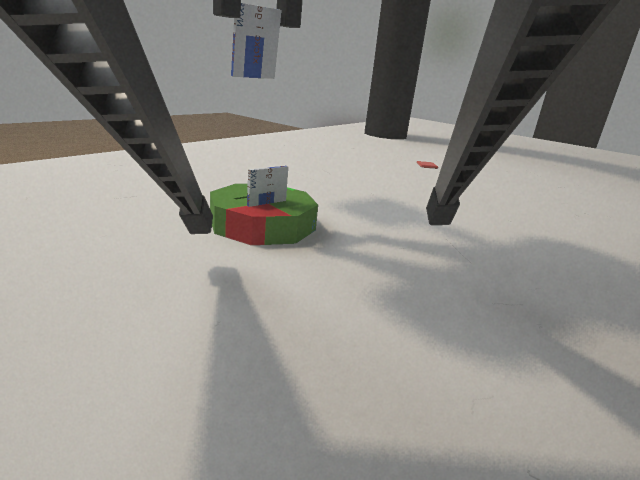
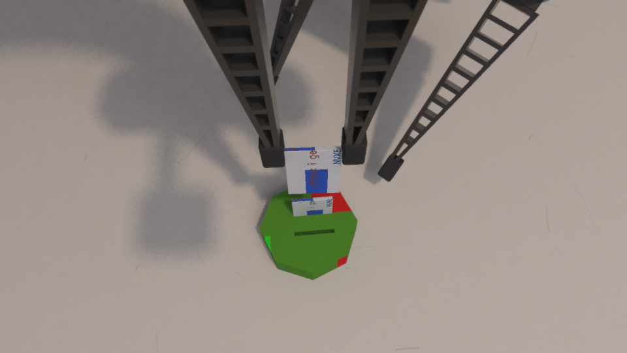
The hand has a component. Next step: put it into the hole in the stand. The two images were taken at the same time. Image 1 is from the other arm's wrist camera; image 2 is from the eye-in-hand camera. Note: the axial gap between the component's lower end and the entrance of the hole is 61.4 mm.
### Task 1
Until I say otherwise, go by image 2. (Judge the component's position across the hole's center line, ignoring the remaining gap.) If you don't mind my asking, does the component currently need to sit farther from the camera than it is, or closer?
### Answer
farther
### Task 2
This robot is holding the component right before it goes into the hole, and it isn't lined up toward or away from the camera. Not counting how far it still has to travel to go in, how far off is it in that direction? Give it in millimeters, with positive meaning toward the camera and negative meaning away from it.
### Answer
+4.2 mm
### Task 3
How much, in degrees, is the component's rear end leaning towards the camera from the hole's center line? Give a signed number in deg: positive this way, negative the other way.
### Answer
-6
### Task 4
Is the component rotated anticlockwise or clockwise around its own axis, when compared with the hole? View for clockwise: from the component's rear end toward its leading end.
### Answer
clockwise
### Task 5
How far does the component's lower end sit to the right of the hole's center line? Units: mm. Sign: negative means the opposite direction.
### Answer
0.6
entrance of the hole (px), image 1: (253, 196)
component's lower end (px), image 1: (253, 77)
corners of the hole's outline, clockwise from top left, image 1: (233, 198), (270, 192), (272, 194), (235, 199)
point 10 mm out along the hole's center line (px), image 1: (254, 178)
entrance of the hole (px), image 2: (314, 232)
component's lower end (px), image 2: (313, 191)
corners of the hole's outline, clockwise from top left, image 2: (294, 232), (334, 228), (334, 232), (294, 235)
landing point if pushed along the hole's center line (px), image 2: (315, 238)
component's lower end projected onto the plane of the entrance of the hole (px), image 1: (248, 193)
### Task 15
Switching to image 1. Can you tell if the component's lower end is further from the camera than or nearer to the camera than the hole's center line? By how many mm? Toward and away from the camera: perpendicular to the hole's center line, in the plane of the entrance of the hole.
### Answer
3.3 mm further
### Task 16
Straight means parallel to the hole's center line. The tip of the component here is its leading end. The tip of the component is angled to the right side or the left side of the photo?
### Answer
It is angled to the left side.
